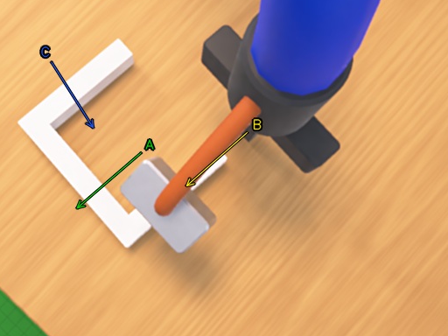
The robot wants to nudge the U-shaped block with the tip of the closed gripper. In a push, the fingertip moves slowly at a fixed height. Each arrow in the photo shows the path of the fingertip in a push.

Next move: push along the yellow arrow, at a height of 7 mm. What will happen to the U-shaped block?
It slides, and turns clockwise by about 15° (seen from above).
